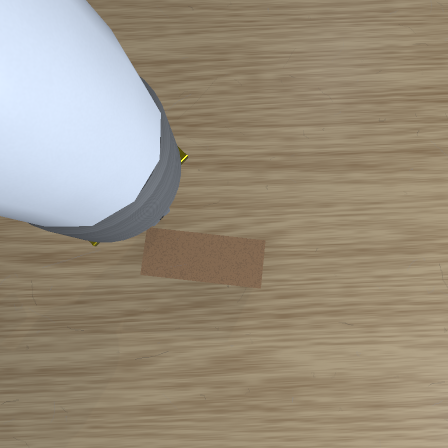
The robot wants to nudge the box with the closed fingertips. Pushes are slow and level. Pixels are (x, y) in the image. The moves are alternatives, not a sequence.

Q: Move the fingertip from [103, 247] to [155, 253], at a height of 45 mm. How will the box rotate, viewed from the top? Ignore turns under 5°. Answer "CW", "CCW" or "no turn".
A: no turn

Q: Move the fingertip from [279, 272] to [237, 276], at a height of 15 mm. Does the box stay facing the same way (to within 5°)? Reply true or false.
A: false

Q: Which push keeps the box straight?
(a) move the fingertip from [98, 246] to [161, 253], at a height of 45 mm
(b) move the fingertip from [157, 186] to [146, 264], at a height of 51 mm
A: (a)

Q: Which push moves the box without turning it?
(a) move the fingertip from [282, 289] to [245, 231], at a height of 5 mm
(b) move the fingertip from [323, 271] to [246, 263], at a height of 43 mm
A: (b)
